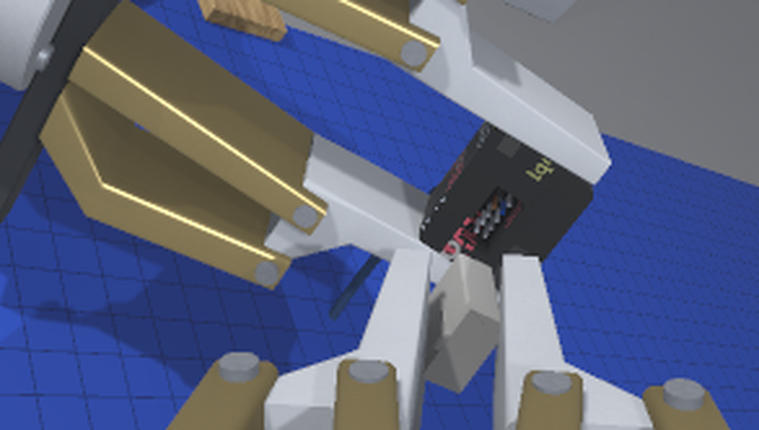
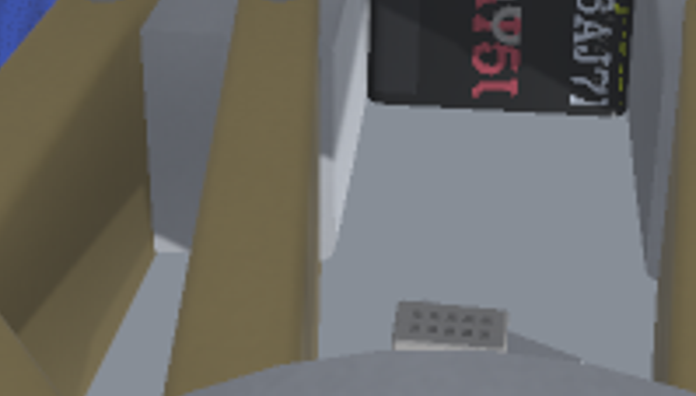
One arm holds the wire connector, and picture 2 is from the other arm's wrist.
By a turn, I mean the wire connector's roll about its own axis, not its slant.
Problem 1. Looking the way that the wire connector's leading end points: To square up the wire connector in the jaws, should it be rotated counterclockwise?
Yes

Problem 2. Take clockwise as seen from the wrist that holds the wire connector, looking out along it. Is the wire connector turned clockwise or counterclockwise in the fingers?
Clockwise

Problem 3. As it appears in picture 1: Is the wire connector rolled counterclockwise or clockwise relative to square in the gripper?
Clockwise

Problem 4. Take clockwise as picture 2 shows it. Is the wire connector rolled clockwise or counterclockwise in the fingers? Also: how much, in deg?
28.9 degrees counterclockwise
